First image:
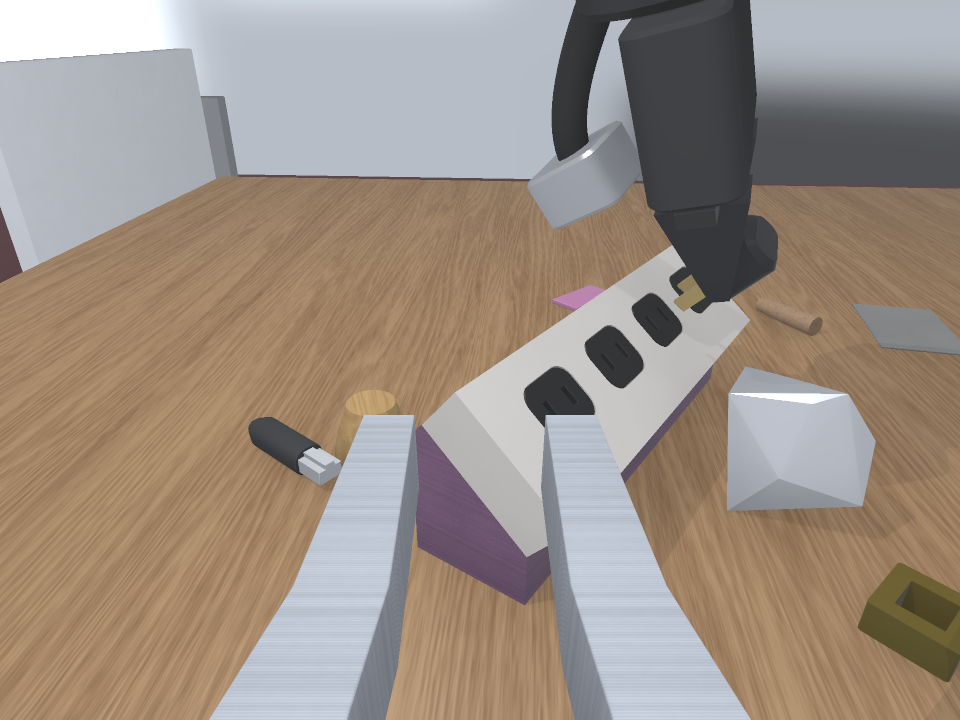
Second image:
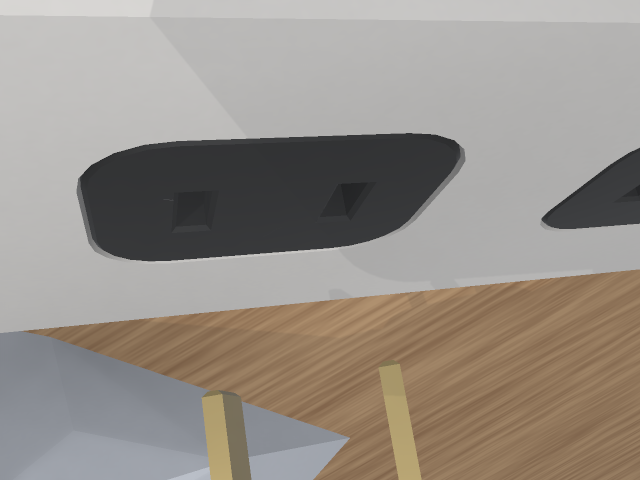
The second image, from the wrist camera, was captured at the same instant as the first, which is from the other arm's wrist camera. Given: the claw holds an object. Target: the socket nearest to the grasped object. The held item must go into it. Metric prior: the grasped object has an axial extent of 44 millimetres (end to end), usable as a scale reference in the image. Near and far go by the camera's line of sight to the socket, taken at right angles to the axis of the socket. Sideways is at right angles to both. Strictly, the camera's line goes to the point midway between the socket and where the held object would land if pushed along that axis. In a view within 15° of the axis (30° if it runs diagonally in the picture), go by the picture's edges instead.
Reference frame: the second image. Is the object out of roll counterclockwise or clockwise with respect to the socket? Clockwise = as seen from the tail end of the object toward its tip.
Counterclockwise

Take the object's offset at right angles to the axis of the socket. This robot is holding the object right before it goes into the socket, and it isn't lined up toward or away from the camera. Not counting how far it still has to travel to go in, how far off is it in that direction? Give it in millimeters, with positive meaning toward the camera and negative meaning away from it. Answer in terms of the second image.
+1 mm

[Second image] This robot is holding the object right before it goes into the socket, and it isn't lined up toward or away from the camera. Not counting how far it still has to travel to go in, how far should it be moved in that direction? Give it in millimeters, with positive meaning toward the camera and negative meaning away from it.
-1 mm

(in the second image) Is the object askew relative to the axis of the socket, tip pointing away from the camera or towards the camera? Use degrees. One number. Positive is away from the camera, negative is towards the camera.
-4

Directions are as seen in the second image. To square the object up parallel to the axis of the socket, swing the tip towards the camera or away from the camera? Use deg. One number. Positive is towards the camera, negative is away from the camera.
-4

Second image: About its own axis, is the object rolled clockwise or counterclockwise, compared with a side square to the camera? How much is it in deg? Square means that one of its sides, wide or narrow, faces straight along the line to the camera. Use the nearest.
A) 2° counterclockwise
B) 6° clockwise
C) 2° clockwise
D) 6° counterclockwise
D

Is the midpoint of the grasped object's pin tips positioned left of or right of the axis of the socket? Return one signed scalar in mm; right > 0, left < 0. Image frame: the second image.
+1

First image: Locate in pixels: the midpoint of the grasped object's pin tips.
(680, 298)

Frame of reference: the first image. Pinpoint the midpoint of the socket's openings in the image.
(658, 318)

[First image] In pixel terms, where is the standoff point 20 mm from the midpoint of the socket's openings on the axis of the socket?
(691, 292)

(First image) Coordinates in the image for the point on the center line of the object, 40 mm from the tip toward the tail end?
(758, 243)

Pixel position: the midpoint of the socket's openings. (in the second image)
(271, 208)

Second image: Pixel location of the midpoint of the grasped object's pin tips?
(304, 378)

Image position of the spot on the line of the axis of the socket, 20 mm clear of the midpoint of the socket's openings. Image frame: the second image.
(308, 457)

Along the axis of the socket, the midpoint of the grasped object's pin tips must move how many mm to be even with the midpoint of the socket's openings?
14 mm

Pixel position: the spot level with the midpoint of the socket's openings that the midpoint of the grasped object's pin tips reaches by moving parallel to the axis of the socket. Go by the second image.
(277, 202)

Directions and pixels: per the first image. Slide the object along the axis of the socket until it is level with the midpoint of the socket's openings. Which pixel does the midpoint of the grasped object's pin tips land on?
(656, 316)
